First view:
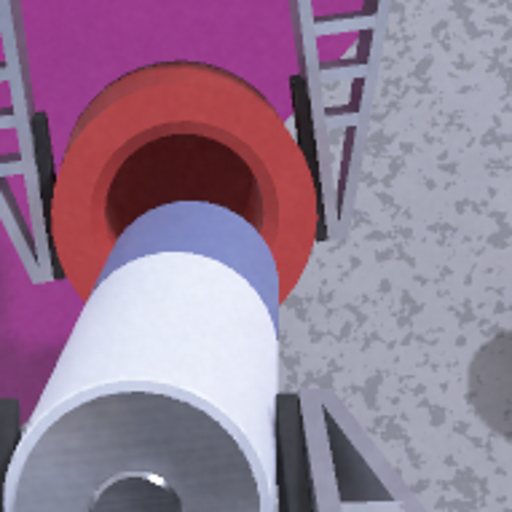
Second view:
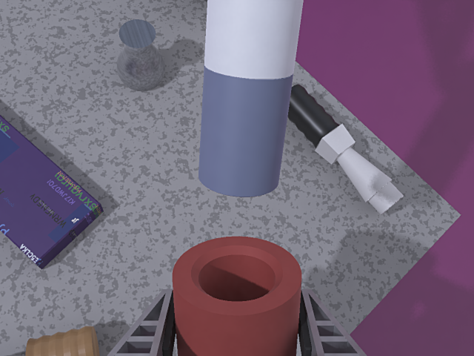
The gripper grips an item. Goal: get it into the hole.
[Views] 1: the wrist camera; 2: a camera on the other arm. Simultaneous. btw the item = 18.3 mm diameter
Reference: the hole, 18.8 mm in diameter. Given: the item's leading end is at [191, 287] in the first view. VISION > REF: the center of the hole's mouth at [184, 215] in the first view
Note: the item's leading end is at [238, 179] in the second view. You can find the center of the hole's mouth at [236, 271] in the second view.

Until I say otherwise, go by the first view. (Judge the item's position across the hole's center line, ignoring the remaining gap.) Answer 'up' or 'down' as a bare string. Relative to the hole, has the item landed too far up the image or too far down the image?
down

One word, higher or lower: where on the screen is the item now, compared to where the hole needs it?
lower

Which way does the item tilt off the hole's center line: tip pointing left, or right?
right

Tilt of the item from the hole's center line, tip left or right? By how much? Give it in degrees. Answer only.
right, 5 degrees
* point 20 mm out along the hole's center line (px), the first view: [189, 250]
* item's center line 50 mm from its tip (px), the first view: [154, 441]
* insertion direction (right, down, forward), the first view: [-0.04, -0.06, 1.00]
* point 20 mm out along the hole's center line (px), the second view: [236, 197]
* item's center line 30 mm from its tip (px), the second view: [251, 44]
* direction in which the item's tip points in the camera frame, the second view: [-0.08, 0.90, 0.44]
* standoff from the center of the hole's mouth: 23.1 mm
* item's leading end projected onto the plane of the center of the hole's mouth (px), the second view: [238, 263]
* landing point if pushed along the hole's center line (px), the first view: [185, 242]

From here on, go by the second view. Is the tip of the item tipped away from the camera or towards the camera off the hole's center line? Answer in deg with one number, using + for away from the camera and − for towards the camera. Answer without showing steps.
0
